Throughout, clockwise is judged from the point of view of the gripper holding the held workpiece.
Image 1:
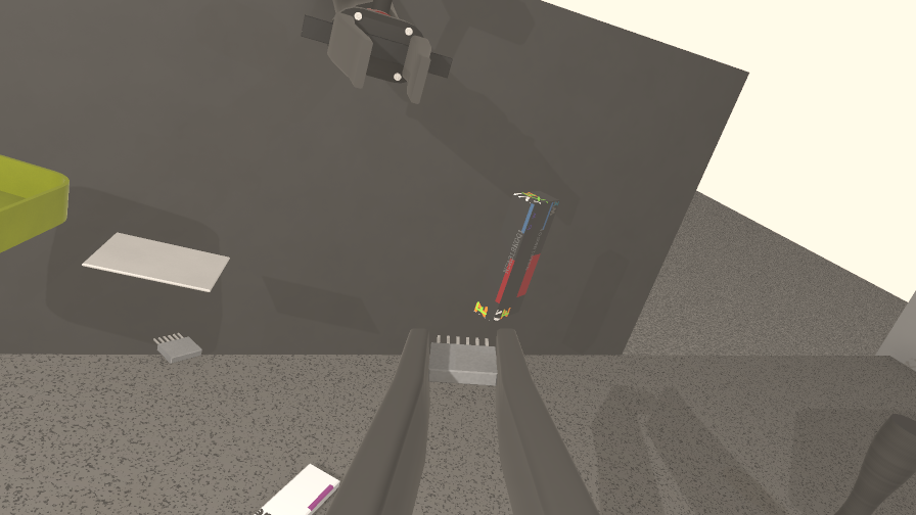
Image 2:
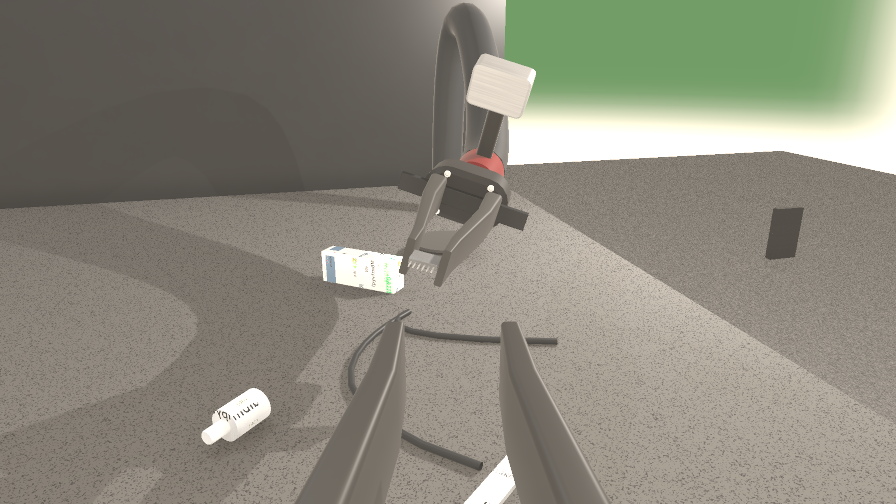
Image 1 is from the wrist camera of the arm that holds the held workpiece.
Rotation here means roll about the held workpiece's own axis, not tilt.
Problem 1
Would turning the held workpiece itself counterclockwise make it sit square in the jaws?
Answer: yes
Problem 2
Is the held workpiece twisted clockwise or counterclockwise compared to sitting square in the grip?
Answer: clockwise
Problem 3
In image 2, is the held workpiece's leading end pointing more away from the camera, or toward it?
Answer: toward
